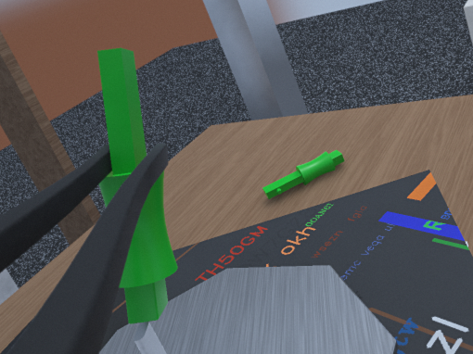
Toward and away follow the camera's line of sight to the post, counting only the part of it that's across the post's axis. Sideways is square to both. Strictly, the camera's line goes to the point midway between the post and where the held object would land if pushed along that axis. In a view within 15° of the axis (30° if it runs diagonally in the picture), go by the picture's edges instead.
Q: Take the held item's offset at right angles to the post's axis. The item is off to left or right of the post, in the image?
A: Right

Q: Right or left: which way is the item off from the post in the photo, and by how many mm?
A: Right, 3.5 mm

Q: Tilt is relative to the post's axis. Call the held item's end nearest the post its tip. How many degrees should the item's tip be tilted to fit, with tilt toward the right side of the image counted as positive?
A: 20°

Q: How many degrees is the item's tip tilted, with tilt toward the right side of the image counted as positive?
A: -20°

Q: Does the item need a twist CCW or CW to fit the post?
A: It needs a 6° twist CW.

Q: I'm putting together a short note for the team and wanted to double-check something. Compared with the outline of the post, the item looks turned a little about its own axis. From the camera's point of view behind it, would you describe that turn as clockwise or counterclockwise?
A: Counterclockwise

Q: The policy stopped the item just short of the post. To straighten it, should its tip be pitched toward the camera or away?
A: Its tip should be pitched away from the camera.

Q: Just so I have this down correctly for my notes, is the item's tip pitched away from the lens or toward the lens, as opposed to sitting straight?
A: Toward
